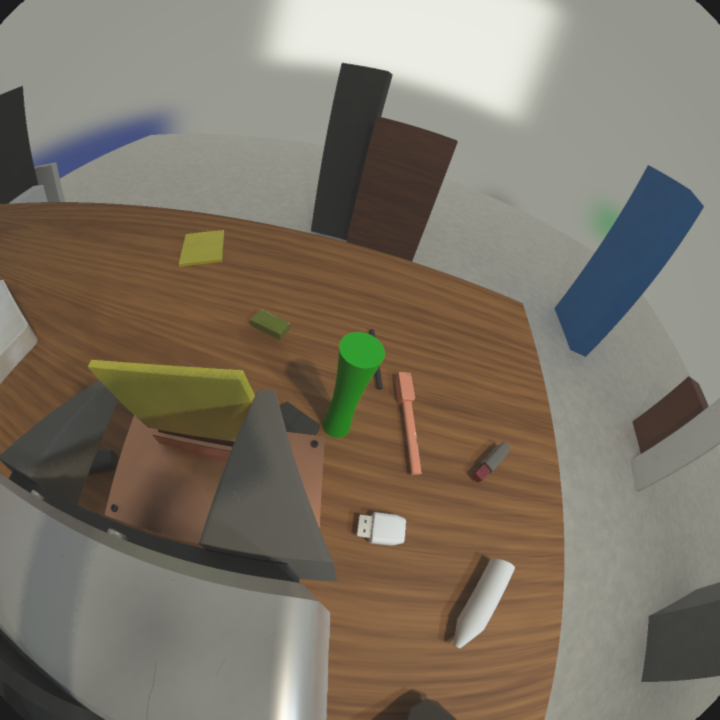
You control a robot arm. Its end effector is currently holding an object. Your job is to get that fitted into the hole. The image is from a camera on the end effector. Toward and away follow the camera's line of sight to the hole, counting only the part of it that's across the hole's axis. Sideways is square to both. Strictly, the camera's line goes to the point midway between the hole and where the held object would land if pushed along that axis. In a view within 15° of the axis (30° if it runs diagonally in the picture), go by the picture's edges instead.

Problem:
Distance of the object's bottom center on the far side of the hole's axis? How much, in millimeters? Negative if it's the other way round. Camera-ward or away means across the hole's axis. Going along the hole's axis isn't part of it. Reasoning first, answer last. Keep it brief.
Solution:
Bottom at (205, 434), hole at (217, 440)
Gap along the axis ≈ 15.4 mm
Pushed straight in, it lands at (212, 446)
Its miss has a component of 2.7 px towards the camera
Scale that way ≈ 1.81 px/mm
Offset = 2.7 / 1.81 = 1.5 mm
=> -1.5
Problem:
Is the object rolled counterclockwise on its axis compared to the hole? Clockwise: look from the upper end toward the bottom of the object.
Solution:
No
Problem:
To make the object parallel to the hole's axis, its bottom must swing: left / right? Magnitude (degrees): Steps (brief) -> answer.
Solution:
Bottom at (205, 434)
50 mm back along its center line: (151, 369)
If it were straight, that would be at (174, 370)
The difference has a component of 21.7 px left
At about 2.88 px/mm, that's 21.7 / 2.88 = 7.5 mm
Its upper end leans asin(7.5 / 50) = 9° that way, so its bottom points right
=> Left, 9°
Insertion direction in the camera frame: [-0.21, 0.61, 0.77]
